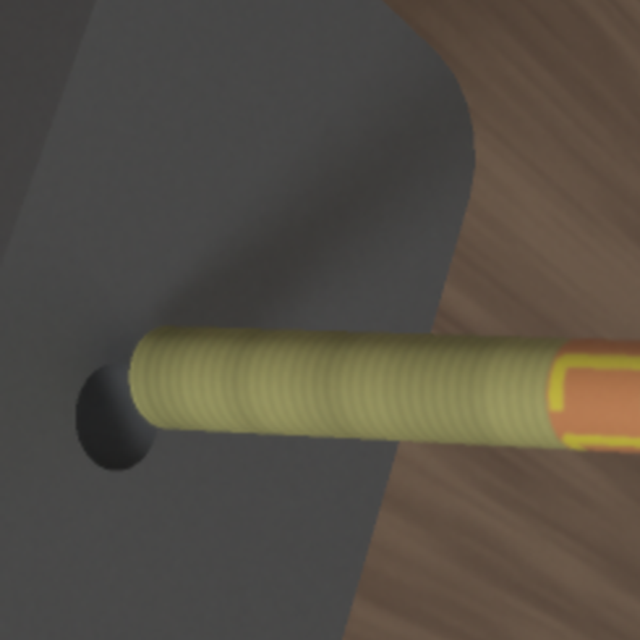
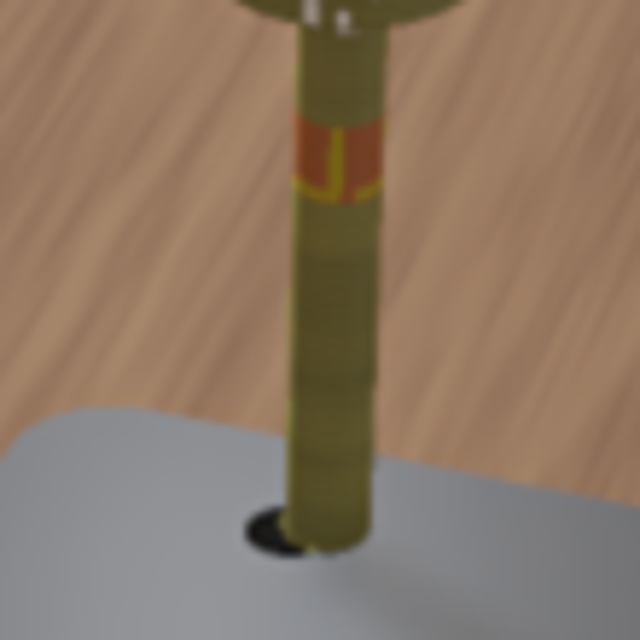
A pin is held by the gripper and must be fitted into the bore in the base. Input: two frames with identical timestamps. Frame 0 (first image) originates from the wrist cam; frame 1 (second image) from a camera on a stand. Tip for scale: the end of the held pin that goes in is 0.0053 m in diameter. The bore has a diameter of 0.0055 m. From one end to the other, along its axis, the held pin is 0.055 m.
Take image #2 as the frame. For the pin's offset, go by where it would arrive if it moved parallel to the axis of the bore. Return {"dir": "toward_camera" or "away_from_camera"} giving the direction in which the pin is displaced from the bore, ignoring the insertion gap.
{"dir": "toward_camera"}

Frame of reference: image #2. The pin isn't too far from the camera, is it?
No, it isn't.

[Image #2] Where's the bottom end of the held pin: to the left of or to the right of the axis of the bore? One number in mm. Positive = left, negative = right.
-2.3

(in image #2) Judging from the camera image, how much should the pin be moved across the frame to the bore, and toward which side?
2.3 mm toward the left
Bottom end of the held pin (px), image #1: [163, 377]
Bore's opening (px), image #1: [117, 417]
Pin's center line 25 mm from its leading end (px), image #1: [582, 394]
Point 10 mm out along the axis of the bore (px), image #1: [277, 424]
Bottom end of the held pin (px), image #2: [327, 532]
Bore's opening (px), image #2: [289, 531]
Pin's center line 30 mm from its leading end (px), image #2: [340, 103]
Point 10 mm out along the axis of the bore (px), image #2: [292, 393]
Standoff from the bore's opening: 1.2 mm
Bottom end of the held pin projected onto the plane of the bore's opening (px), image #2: [326, 548]
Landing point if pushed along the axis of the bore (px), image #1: [145, 376]
